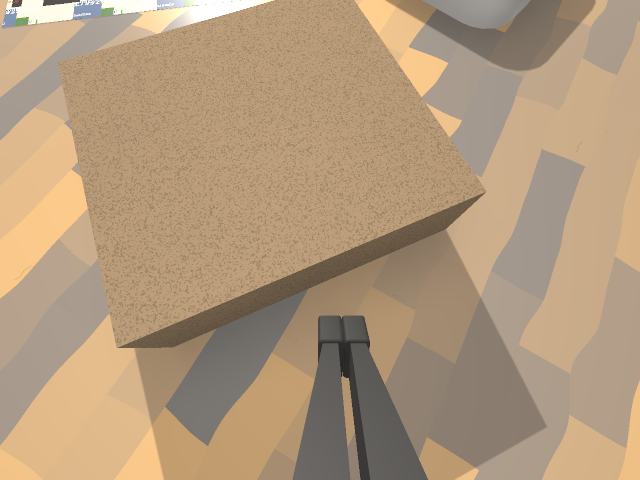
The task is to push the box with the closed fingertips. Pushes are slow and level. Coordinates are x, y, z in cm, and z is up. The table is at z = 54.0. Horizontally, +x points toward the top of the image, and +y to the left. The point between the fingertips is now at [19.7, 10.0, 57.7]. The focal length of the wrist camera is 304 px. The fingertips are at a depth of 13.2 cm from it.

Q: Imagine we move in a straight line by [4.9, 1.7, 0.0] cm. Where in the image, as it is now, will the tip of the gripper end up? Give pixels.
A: [302, 227]

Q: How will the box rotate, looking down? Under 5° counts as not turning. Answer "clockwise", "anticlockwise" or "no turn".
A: no turn

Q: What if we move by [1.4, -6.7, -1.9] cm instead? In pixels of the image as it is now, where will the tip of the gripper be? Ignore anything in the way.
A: [468, 305]

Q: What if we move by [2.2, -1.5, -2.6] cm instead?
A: [363, 293]
